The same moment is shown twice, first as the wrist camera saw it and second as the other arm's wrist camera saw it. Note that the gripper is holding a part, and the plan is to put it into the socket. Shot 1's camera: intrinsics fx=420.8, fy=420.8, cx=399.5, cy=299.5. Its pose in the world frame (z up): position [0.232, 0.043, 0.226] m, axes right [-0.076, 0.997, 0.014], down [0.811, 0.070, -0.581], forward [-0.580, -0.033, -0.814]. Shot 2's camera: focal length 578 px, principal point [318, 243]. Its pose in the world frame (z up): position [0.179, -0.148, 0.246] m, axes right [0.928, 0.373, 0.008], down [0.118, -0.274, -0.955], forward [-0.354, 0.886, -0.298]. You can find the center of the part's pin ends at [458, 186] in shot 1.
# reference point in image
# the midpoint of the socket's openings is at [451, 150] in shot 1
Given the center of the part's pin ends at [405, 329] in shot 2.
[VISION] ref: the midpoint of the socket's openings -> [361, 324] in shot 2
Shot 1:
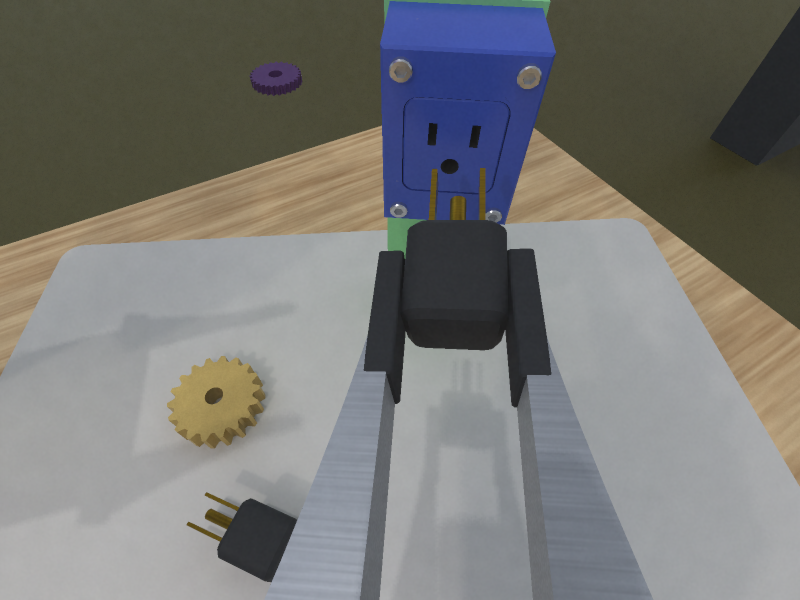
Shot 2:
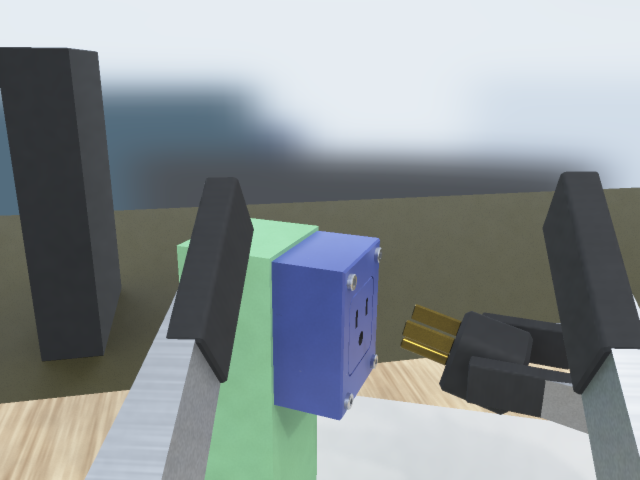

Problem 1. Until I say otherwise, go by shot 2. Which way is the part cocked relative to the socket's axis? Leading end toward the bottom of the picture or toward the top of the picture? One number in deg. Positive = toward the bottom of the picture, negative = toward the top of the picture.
-12
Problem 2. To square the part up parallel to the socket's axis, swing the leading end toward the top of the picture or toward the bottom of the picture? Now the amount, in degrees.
down, 12 degrees
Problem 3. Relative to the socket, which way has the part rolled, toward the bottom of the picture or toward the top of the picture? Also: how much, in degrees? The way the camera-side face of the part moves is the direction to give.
down, 7 degrees
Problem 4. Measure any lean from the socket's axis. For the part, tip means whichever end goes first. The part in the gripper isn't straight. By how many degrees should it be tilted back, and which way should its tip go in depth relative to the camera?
6°, tip away from the camera
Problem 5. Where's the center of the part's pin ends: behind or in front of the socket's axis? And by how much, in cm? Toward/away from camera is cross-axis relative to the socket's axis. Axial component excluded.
behind, 0.16 cm
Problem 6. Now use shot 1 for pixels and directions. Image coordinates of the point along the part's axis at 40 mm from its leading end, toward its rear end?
[454, 318]
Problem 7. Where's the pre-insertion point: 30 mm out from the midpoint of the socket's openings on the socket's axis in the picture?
[451, 218]
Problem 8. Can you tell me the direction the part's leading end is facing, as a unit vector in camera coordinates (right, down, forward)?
[0.08, -0.92, 0.38]
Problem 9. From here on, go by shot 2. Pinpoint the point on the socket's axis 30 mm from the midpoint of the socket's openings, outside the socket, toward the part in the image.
[437, 338]
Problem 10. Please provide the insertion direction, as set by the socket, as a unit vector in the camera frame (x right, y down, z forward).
[-0.93, -0.12, 0.35]
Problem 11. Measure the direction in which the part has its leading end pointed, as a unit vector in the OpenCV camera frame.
[-0.90, -0.33, 0.28]
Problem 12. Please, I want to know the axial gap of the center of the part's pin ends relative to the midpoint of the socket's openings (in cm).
1.73 cm
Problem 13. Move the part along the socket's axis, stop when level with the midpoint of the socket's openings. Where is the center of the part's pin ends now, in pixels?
[362, 322]
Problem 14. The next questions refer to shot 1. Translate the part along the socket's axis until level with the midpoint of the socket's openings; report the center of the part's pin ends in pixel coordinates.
[458, 150]
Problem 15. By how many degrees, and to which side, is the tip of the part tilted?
2° to the right
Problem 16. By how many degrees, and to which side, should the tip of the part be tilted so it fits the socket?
2° to the left
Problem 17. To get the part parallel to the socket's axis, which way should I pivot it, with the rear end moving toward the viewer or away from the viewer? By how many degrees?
toward, 13 degrees
